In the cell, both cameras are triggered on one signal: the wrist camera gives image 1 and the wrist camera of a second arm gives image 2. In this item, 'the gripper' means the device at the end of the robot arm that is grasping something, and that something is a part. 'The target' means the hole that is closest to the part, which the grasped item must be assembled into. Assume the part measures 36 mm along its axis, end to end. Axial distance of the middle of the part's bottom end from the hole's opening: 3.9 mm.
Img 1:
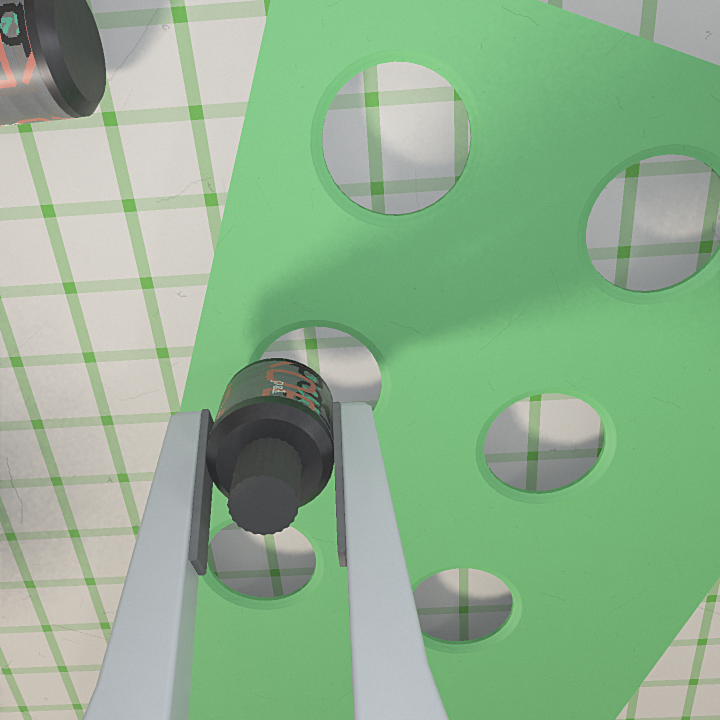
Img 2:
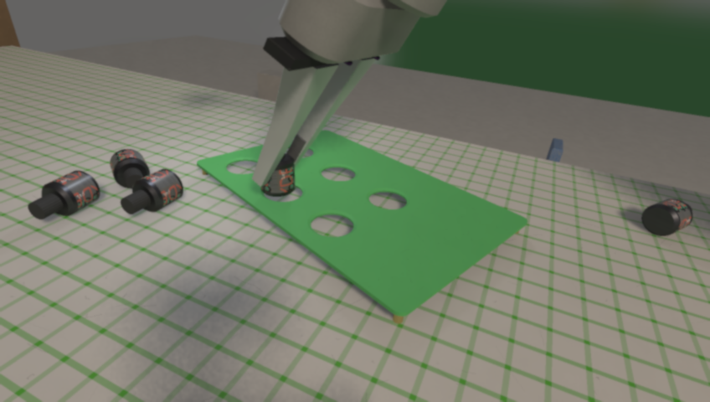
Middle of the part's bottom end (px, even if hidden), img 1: (278,404)
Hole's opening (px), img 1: (318,386)
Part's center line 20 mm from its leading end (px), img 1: (271,454)
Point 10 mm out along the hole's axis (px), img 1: (314,411)
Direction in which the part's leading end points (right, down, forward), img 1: [-0.04, -0.39, 0.92]
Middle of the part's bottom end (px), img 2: (278,191)
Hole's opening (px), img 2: (283,190)
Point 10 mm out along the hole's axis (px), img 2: (283,177)
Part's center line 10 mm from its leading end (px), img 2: (277,177)
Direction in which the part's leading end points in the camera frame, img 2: [-0.03, 0.91, 0.42]
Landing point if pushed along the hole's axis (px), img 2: (278,196)
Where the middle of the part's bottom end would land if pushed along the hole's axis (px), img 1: (281,395)

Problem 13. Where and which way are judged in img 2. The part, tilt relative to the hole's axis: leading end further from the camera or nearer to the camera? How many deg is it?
5 degrees nearer

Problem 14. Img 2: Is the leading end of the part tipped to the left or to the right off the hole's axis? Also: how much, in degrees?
2 degrees right

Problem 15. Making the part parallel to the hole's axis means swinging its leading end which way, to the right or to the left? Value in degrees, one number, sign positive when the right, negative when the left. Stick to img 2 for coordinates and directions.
-2

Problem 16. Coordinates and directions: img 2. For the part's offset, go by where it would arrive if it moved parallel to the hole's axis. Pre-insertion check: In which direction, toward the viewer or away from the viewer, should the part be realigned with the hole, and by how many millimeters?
Away from the viewer, 7.4 mm

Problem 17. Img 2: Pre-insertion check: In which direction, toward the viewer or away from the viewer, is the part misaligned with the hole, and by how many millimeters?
Toward the viewer, 7.4 mm
